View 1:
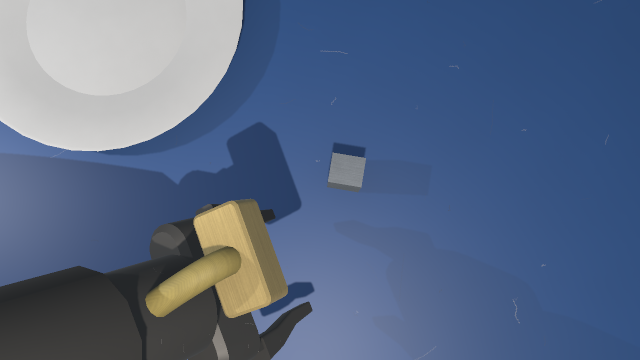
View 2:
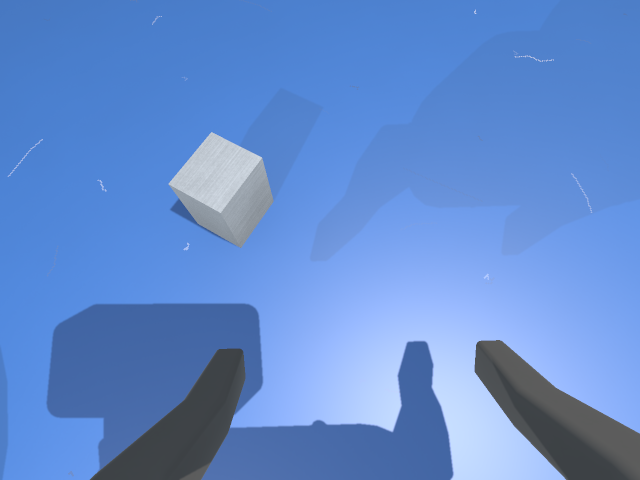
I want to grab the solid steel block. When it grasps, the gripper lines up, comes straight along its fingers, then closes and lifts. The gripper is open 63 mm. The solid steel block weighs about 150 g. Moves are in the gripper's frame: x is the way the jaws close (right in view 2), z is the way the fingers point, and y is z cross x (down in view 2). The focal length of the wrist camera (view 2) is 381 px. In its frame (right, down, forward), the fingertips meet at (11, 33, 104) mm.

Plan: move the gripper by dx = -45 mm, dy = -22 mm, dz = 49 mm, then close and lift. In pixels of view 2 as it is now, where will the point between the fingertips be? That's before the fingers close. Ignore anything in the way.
(229, 245)

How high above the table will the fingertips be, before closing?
11 mm

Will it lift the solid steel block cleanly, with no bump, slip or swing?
No.
